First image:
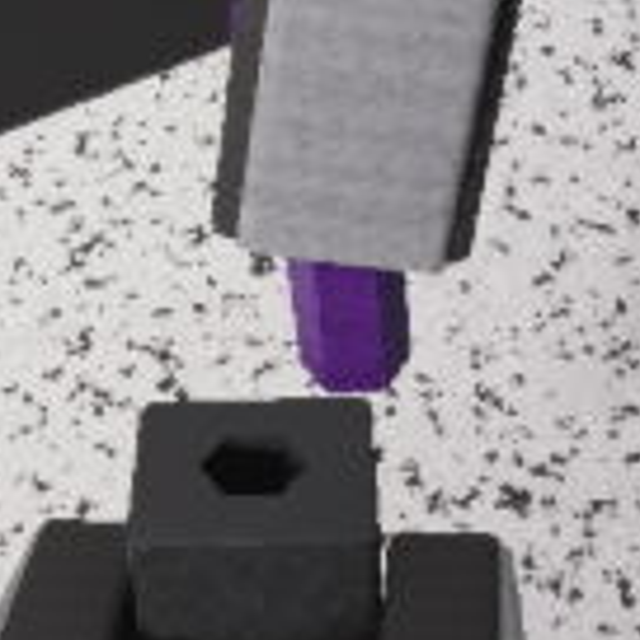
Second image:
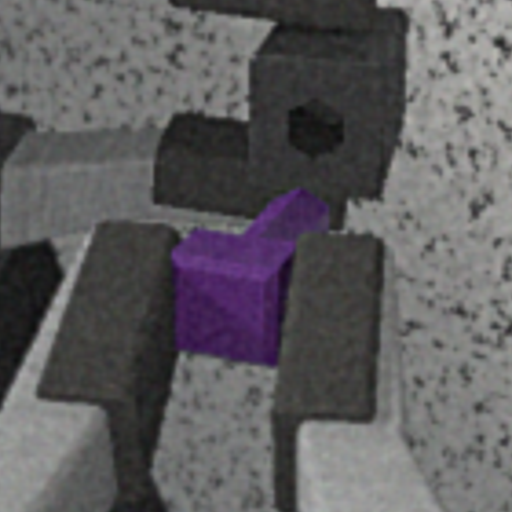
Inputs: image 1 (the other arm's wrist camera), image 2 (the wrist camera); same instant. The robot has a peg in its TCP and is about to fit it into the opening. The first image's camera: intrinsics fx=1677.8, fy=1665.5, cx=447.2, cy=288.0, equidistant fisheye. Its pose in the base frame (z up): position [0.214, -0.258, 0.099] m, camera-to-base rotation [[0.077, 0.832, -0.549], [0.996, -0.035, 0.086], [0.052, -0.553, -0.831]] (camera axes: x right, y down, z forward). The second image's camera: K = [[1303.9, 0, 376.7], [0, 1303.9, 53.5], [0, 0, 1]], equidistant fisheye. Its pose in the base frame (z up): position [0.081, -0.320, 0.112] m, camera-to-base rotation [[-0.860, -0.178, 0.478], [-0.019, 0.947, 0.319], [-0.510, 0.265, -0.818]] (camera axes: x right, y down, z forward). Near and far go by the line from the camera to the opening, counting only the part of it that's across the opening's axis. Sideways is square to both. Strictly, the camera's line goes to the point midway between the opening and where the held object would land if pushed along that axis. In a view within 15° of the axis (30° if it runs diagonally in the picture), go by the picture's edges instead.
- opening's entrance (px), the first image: (253, 464)
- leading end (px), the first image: (356, 360)
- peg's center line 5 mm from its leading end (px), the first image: (350, 304)
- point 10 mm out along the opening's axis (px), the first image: (246, 350)
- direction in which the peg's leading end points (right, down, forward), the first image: [0.05, 0.76, 0.64]
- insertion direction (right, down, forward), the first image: [-0.02, 0.83, 0.55]
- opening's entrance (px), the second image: (315, 129)
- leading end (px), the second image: (301, 218)
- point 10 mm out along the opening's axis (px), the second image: (299, 162)
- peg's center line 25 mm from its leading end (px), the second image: (225, 309)
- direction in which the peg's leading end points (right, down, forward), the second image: [0.24, -0.23, 0.94]
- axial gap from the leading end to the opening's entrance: 8.9 mm
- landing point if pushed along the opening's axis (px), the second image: (315, 186)
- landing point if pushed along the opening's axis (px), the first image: (357, 460)
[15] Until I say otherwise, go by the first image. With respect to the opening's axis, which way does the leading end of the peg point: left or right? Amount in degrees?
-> right, 4 degrees
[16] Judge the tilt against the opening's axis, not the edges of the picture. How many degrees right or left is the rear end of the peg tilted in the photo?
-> 4° left.
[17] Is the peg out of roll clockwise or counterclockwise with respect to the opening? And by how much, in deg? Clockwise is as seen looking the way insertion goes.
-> 0 degrees
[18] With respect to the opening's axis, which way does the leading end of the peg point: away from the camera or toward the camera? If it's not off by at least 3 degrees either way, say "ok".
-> away
